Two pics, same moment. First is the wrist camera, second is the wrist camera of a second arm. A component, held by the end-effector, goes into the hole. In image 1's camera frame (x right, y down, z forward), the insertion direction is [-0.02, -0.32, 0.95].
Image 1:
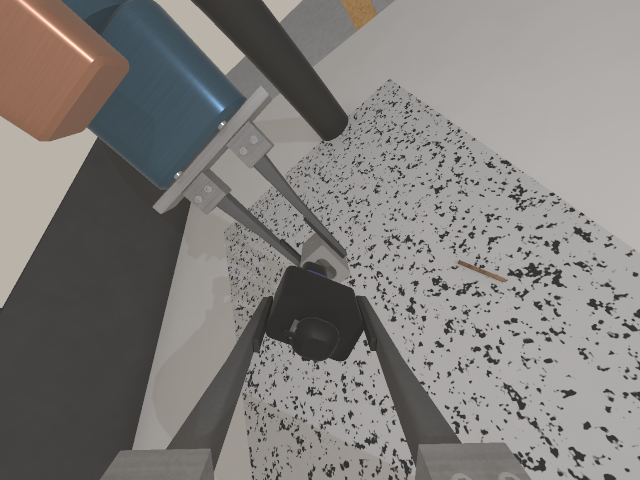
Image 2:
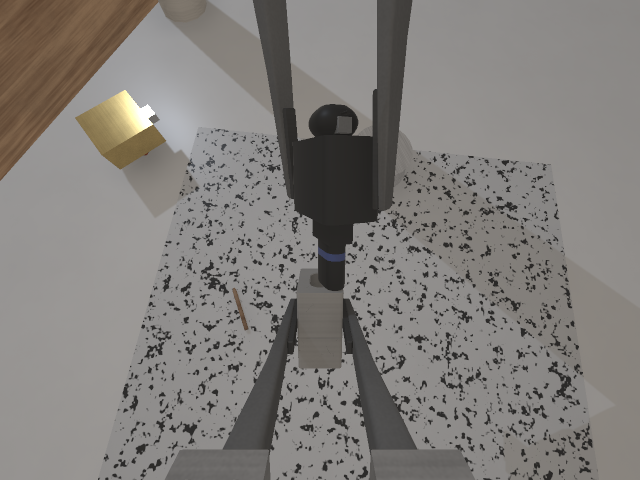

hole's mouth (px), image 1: (325, 269)
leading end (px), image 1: (314, 269)
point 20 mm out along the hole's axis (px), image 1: (327, 285)
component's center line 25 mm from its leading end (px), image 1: (314, 290)
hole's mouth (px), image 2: (319, 279)
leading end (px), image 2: (331, 283)
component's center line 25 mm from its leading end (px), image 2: (331, 224)
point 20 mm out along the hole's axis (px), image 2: (319, 234)
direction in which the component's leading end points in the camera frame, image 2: [0.00, 0.96, 0.27]
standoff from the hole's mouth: 0.1 mm
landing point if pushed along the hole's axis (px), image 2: (331, 283)
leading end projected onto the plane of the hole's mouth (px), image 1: (314, 269)
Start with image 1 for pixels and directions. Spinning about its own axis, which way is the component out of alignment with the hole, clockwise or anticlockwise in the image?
It's out anticlockwise.
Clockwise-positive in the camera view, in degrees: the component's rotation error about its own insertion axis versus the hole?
-23°
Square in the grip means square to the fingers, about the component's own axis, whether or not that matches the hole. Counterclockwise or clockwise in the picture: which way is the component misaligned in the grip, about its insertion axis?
clockwise
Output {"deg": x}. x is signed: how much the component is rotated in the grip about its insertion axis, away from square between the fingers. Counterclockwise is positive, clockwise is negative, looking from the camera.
{"deg": -24}
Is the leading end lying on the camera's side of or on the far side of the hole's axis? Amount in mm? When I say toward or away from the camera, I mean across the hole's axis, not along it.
0.5 mm to the camera's side
